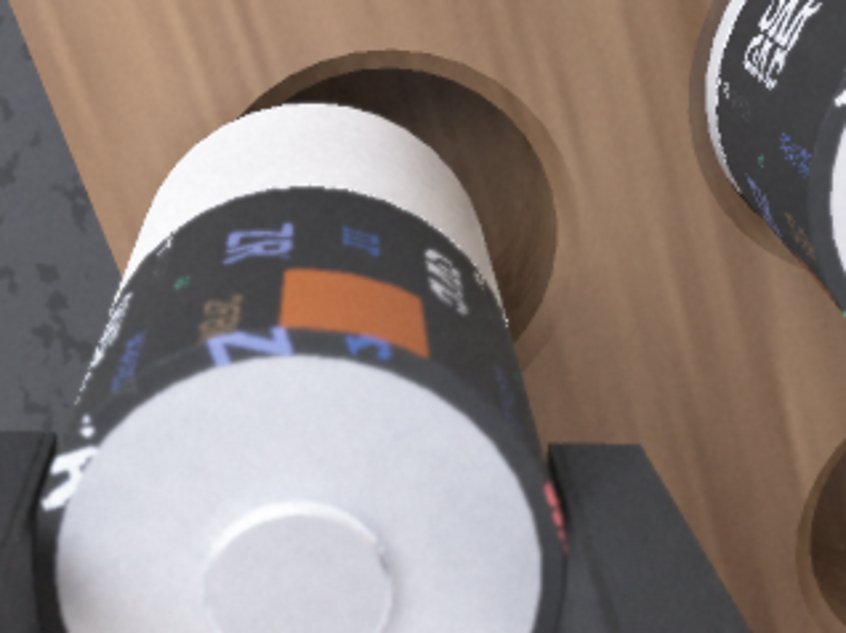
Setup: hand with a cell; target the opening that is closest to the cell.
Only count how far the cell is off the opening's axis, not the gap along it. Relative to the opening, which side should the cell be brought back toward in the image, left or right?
Right
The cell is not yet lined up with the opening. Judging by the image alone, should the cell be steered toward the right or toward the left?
Toward the right
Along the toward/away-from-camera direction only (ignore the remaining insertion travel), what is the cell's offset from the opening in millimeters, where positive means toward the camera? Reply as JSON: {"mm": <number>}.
{"mm": -1.5}
